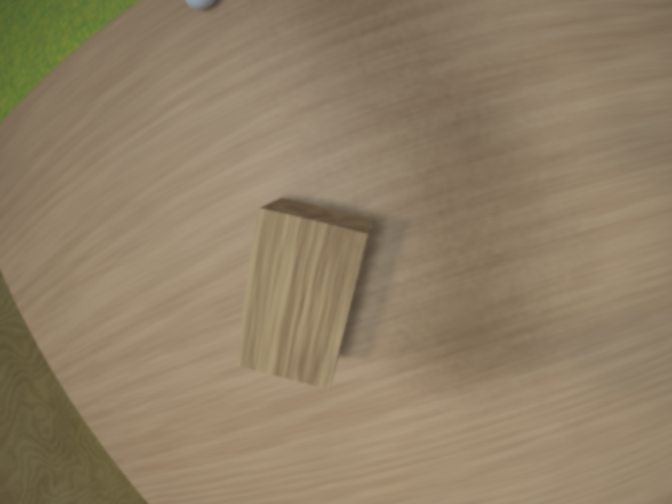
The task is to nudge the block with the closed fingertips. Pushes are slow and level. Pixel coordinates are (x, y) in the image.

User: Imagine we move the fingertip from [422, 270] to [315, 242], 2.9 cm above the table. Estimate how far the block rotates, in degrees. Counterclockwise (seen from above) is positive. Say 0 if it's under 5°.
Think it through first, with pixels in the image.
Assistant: In the image, it goes mostly left.
The center of mass is at [303, 291].
The push's line passes above the center of mass.
Pushing left, above the center of mass, turns it counterclockwise.
Answer: 28
